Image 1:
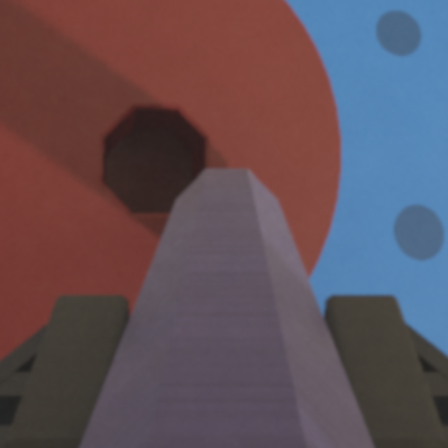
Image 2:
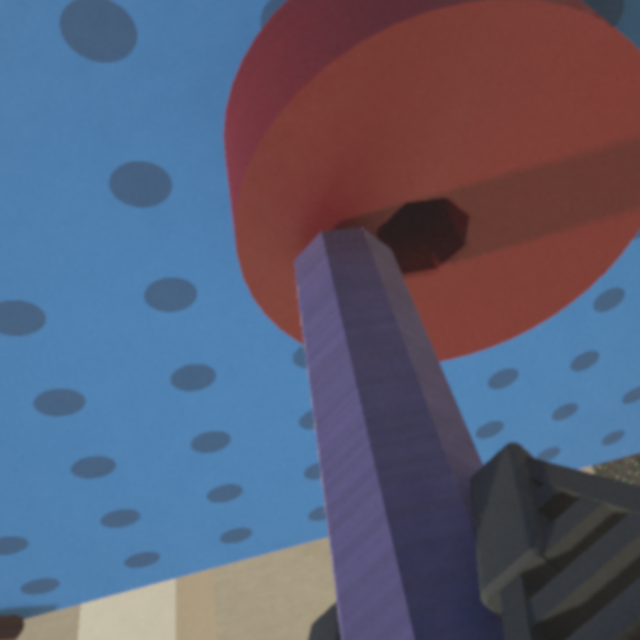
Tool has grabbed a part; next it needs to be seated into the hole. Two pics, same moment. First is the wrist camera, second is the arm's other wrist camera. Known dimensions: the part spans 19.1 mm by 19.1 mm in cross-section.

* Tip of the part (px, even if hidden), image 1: (226, 220)
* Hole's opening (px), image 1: (154, 158)
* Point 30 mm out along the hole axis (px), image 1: (163, 137)
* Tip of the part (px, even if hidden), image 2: (344, 269)
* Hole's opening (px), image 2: (423, 239)
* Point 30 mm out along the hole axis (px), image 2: (472, 348)
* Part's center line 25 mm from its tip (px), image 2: (363, 341)
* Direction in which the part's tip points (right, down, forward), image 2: [-0.25, -0.44, 0.86]
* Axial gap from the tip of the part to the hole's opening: 3.9 mm
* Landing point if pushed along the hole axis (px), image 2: (340, 257)
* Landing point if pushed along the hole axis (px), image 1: (224, 220)
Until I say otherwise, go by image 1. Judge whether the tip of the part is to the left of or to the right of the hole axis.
Right
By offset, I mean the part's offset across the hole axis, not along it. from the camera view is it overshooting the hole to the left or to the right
to the right
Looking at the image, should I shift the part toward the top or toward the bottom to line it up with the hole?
Shift it toward the top of the image.
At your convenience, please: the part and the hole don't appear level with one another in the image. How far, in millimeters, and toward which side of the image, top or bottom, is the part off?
Toward the bottom, 11.5 mm
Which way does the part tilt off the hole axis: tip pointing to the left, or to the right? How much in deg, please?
8 degrees right
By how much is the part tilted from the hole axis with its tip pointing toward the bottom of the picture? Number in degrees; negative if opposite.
-13
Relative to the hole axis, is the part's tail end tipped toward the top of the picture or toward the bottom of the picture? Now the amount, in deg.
13 degrees down
